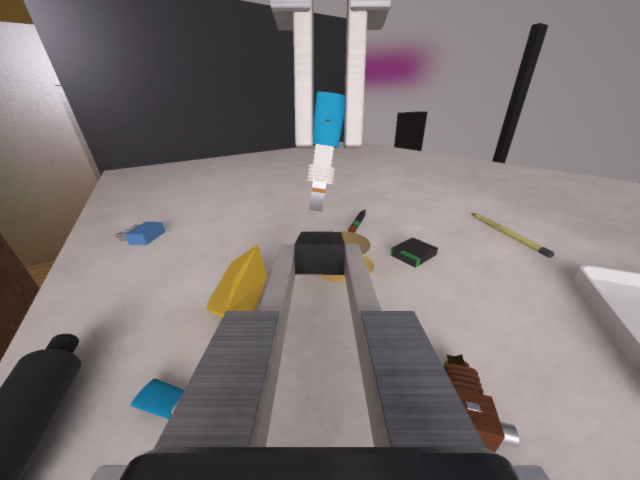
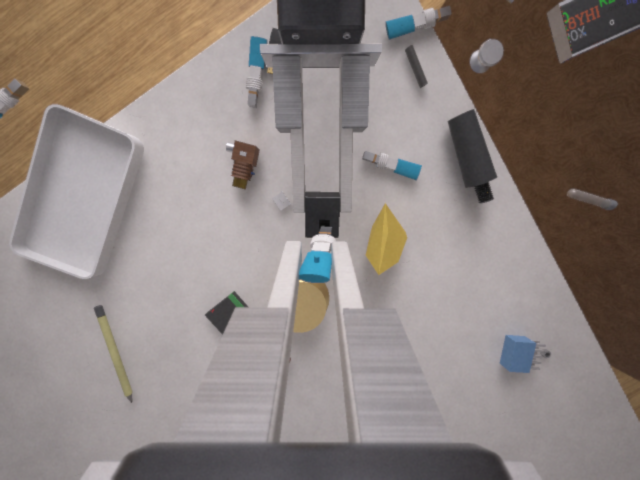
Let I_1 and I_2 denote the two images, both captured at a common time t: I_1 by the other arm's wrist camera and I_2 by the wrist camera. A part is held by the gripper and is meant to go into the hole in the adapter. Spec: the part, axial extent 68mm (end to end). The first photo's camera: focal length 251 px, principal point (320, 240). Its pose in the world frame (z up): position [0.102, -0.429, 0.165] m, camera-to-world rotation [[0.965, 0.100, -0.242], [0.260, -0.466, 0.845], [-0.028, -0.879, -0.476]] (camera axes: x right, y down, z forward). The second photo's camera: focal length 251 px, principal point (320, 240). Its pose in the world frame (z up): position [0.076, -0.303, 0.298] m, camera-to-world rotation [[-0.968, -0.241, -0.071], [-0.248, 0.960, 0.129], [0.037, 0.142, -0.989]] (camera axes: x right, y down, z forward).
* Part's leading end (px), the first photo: (315, 210)
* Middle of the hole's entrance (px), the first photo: (317, 234)
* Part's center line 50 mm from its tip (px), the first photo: (327, 126)
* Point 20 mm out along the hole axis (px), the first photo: (317, 204)
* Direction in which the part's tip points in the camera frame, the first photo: [-0.14, 0.96, 0.22]
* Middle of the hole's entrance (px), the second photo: (324, 225)
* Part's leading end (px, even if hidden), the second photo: (326, 231)
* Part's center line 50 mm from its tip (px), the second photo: (317, 262)
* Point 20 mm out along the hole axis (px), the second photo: (325, 234)
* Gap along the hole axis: 16 mm
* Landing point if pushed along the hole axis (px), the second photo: (325, 224)
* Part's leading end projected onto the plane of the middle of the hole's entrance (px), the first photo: (315, 235)
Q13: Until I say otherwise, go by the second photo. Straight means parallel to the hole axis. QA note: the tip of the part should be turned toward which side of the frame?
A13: Left
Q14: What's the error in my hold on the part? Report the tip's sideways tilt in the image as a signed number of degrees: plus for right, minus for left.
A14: 8°
